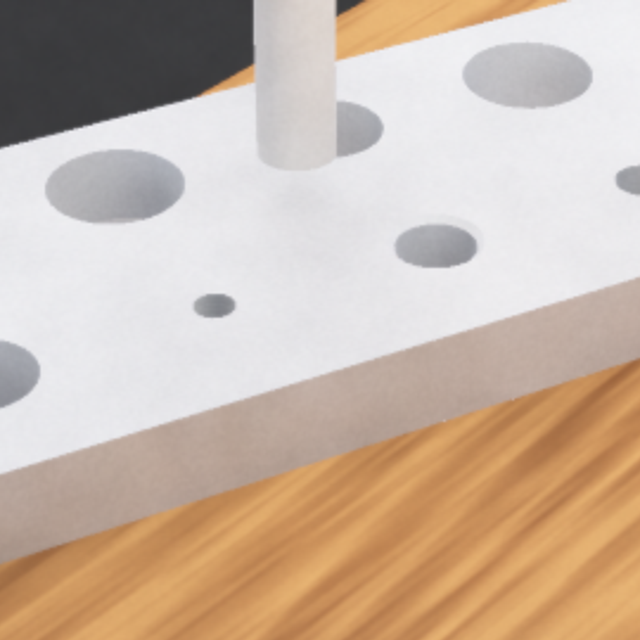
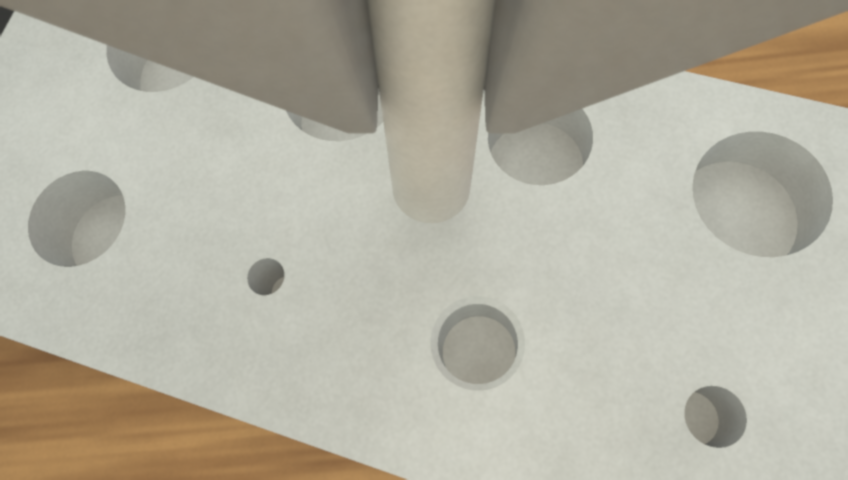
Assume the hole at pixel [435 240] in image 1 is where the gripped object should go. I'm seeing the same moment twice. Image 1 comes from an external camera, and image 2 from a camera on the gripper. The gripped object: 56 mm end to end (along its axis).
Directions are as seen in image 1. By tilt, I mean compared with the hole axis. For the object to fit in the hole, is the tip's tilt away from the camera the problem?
No
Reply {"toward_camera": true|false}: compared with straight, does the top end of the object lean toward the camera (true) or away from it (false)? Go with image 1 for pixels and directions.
{"toward_camera": false}
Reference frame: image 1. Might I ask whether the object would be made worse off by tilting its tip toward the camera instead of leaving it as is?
Yes
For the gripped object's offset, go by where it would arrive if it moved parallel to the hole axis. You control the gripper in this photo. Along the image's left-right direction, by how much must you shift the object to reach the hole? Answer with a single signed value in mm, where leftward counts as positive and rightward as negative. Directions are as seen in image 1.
-20.5 mm
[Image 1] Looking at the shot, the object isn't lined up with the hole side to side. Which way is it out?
Left
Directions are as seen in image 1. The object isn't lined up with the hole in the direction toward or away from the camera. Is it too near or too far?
Too far
